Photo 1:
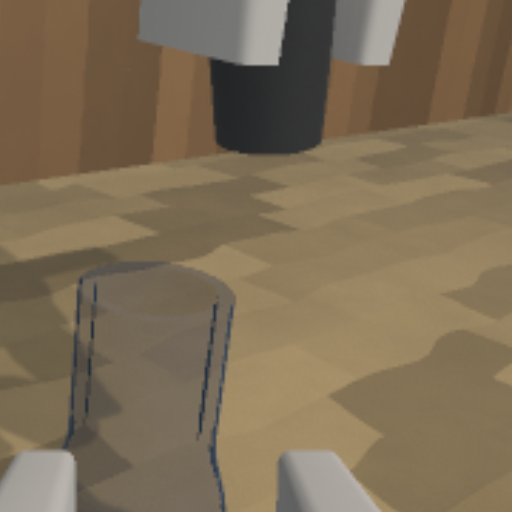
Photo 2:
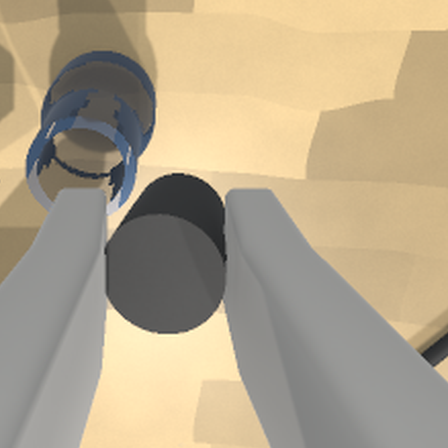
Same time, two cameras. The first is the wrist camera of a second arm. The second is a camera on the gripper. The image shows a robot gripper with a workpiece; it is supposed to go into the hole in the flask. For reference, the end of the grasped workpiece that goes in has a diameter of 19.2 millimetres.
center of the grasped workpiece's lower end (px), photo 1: (268,138)
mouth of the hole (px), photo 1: (156,289)
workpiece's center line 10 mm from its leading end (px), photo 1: (269,79)
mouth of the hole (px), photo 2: (80,170)
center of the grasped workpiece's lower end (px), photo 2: (180,217)
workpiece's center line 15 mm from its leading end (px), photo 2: (170,249)
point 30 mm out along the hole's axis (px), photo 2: (61,227)
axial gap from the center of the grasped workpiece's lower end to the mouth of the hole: 22.8 mm
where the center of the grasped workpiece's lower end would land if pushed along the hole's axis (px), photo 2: (178,174)
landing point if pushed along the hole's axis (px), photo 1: (250,265)
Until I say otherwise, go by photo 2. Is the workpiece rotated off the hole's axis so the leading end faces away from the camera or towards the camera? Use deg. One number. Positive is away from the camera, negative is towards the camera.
1
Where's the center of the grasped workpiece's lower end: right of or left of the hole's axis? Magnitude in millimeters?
22.0 mm right
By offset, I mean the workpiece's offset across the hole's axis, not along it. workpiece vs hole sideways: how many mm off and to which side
22.0 mm, right
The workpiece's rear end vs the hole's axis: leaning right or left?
left
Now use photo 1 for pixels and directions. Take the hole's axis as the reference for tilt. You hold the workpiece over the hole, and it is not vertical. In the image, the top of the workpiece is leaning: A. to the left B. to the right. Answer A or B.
A
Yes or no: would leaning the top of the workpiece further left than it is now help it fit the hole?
no
